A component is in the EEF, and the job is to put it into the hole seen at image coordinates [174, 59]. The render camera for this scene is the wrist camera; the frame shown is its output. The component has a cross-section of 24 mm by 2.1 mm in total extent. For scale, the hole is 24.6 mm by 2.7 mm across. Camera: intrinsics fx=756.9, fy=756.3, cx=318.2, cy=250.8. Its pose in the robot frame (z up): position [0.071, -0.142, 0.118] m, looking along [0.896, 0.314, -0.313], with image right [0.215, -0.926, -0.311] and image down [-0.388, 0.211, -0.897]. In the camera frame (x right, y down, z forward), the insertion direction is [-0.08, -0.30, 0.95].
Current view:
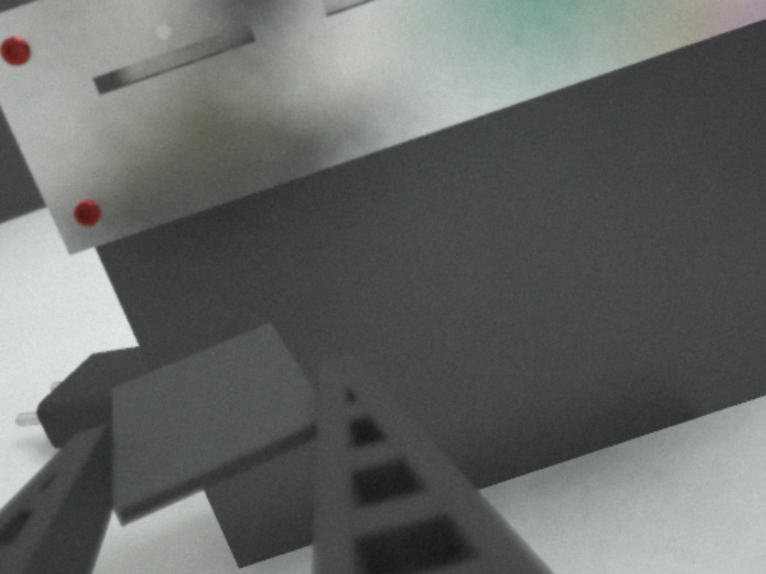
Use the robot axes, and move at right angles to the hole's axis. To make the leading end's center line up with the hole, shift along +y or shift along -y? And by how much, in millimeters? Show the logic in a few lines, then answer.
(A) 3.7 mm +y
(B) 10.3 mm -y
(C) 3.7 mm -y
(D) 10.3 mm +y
Move right ≈ -2.3 mm, along [0.29, -0.90, -0.31]
Move toward the bottom of the picture ≈ -41.1 mm, along [-0.10, 0.30, -0.95]
y: -2.3 × -0.9 + -41.1 × 0.3 = -10.3 mm
Answer: B
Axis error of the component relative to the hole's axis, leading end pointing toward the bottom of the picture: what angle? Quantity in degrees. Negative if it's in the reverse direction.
4
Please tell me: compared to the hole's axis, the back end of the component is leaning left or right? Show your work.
Leading end at [195, 360]
30 mm back along its center line: [225, 461]
If it were straight, that would be at [174, 485]
The difference has a component of 51.8 px right
At about 9.49 px/mm, that's 51.8 / 9.49 = 5.5 mm
Its back end leans asin(5.5 / 30) = 11° that way, so its leading end points left
Answer: Right
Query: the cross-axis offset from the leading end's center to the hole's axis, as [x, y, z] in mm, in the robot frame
[3.3, -10.2, 39.7]
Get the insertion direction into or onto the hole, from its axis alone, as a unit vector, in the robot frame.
[0.95, 0.31, 0.00]
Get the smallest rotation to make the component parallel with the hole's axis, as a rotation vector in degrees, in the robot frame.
[0, -1, -11]
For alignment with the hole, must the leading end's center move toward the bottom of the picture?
No
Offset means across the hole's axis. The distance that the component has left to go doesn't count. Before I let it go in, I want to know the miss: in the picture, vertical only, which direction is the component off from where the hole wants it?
Down
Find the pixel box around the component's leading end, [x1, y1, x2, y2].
[112, 322, 274, 400]
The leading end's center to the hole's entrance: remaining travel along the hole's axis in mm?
Can't tell exactly when looking along the axis: about 14 to 27 mm. A side view would settle it.
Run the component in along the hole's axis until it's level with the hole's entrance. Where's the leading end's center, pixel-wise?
[202, 316]
